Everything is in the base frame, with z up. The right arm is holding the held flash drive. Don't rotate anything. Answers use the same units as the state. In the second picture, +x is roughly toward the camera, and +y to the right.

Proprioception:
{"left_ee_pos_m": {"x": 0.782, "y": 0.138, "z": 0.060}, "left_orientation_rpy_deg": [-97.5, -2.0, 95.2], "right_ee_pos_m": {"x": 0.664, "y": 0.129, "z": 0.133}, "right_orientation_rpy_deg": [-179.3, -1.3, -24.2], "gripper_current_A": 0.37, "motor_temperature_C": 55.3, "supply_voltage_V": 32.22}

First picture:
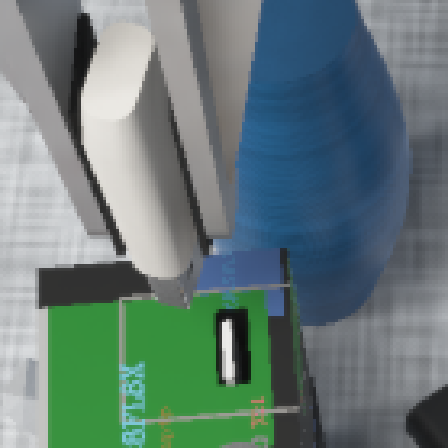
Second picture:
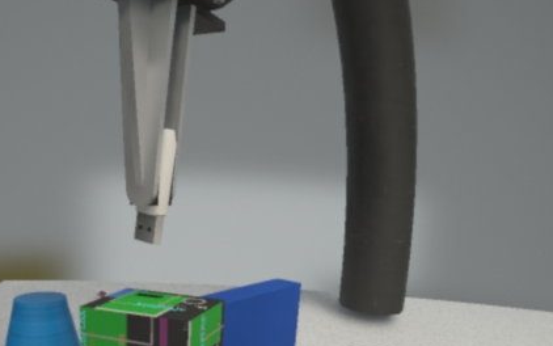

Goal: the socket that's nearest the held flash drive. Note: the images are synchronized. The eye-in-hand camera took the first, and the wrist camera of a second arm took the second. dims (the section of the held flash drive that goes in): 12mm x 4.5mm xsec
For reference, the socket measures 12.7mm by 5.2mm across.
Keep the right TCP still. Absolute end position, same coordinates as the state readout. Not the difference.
{"x": 0.664, "y": 0.129, "z": 0.133}
